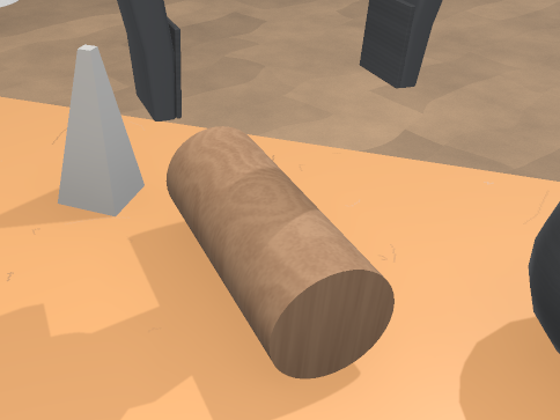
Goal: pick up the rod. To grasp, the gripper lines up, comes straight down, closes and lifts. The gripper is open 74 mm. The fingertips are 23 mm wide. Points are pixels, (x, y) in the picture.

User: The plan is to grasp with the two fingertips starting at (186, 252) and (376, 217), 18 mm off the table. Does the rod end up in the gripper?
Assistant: Yes
